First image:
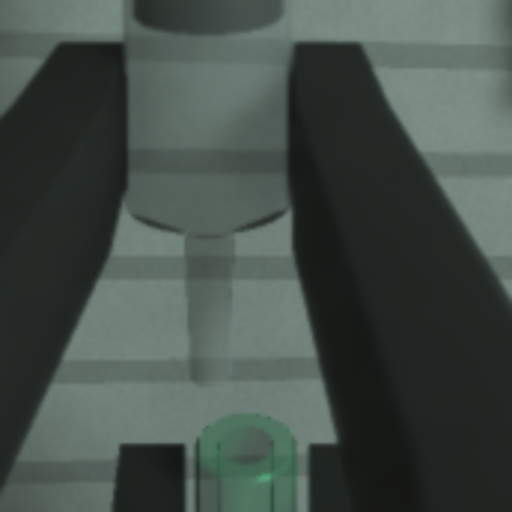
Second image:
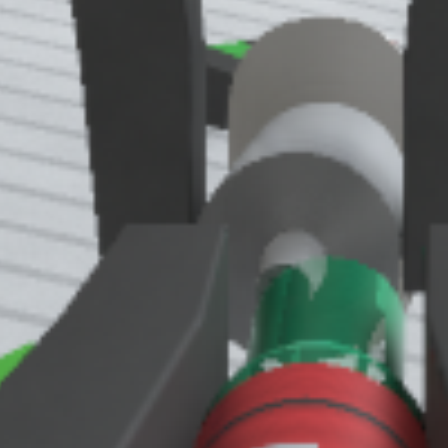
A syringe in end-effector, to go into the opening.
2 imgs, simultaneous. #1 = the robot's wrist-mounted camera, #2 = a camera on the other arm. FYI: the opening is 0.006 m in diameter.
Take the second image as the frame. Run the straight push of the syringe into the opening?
No. Swing the syringe's back end 11° toward the camera, pivoting on its tip. Move the syringe 4 mm right and 1 mm toward the camera. Then push it straight in.
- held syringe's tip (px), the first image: [209, 377]
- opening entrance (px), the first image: [245, 444]
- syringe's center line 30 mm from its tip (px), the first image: [208, 106]
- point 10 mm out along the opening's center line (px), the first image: [245, 368]
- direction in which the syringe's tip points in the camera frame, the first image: [-0.01, 0.99, 0.17]
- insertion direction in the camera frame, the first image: [-0.02, 0.94, 0.35]
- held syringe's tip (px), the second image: [283, 292]
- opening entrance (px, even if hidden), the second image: [330, 327]
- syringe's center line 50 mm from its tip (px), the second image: [312, 215]
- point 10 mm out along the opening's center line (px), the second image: [335, 282]
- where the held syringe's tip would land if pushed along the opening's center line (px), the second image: [276, 331]
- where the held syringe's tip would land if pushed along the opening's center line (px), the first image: [210, 443]
